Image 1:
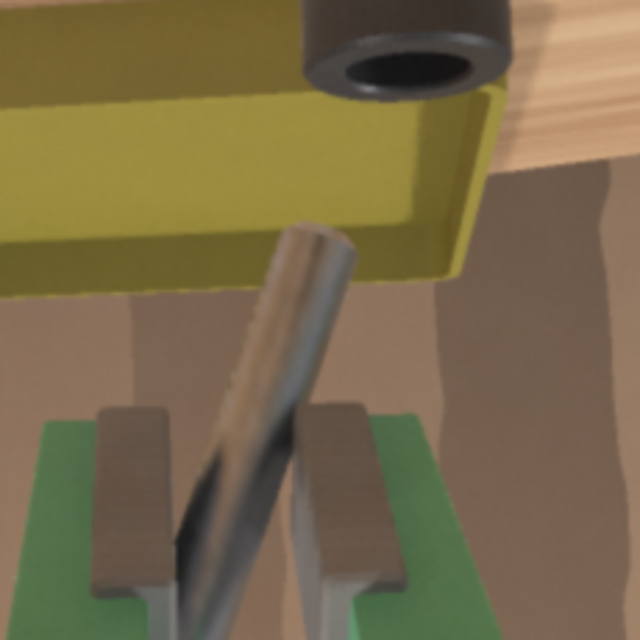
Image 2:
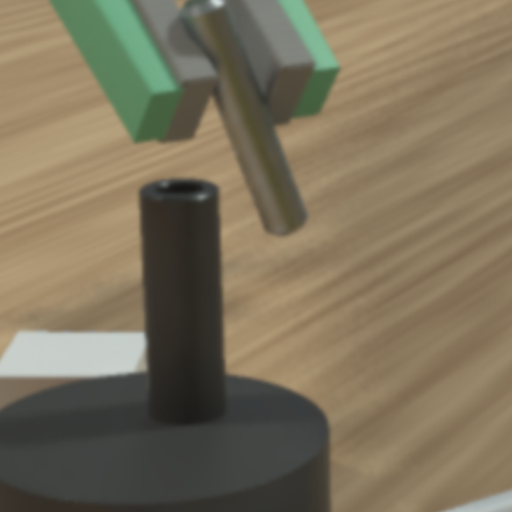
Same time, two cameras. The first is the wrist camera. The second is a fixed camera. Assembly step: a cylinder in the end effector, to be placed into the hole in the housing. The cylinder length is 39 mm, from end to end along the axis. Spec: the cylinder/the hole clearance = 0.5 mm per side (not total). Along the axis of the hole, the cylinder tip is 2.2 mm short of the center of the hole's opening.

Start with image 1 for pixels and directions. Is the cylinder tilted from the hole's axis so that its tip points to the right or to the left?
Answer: Right

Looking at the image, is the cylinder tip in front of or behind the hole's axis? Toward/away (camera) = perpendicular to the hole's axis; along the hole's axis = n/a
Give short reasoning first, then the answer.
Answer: Image 1: tip at (323, 232), hole at (407, 73)
Image 2: tip at (288, 228), hole at (178, 187)
Let g be the gap along the axis, d the offset away from image 1's camera, and s the offset to the right in image 1
s ≈ -6.5 mm
In image 1 it looks 13.1 mm out along the axis: 0.95 g + 0.3 d + 0.01 s = 13.1
In image 2 it looks 16.3 mm across the axis (right is positive): 0.59 d + 0.81 s = 16.3
Solving: g = 2.3 mm, d = 36.6 mm
Answer: Behind

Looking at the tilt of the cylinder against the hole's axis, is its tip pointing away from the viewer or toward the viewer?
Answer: Away

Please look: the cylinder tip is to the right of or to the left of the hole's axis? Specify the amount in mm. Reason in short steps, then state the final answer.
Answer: Tip at (323, 232), hole at (407, 73)
Gap along the axis ≈ 2.2 mm
Pushed straight in, it lands at (322, 208)
Its miss has a component of 87.0 px to the left
Scale that way ≈ 13.32 px/mm
Offset = 87.0 / 13.32 = 6.5 mm
Answer: Left, 6.5 mm

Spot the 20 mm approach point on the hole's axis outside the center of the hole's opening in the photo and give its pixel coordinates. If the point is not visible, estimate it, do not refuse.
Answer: (419, 382)

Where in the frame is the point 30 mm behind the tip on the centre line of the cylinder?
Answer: (212, 560)

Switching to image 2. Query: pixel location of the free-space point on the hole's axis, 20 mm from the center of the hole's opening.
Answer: (174, 70)

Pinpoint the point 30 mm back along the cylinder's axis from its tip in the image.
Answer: (220, 53)

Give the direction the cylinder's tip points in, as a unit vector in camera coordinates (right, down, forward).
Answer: [0.29, 0.84, 0.46]

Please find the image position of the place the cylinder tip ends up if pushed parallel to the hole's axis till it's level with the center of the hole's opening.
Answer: (289, 242)
